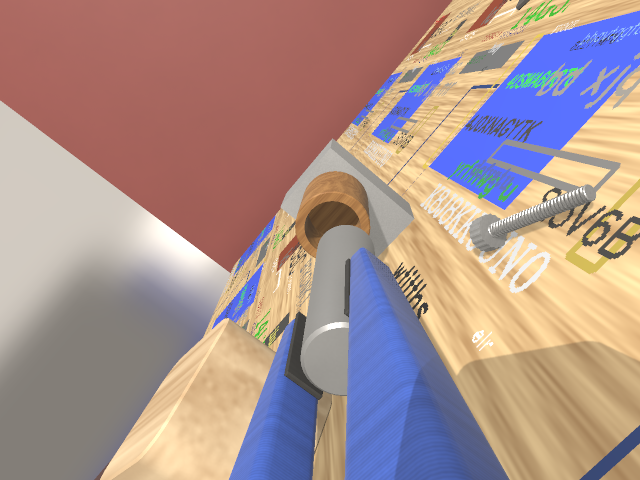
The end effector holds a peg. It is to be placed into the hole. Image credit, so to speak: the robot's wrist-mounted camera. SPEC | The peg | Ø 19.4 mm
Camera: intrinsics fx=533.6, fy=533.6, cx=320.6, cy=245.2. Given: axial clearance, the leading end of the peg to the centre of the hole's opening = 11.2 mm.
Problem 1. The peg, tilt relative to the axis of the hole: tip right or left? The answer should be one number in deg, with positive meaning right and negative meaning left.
0

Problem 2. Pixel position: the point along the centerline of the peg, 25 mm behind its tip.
(345, 282)

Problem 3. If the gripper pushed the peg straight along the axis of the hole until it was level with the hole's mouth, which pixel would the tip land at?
(346, 239)

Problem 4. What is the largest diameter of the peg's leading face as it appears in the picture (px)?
52

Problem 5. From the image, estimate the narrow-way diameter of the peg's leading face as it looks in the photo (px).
48

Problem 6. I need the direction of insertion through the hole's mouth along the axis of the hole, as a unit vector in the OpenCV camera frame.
[0.06, -0.36, 0.93]

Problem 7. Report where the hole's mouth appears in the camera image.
(332, 228)

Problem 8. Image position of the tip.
(345, 251)

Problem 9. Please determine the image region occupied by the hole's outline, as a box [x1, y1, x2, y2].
[304, 201, 360, 254]

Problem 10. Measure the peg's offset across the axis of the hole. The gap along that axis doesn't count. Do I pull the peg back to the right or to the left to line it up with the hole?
left

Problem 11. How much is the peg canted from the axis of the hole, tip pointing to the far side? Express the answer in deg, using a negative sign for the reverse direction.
0

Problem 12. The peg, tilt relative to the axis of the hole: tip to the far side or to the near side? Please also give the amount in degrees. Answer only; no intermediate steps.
0°

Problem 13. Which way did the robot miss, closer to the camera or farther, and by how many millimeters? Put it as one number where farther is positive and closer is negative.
+3.9 mm

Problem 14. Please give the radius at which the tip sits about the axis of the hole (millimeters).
6.5
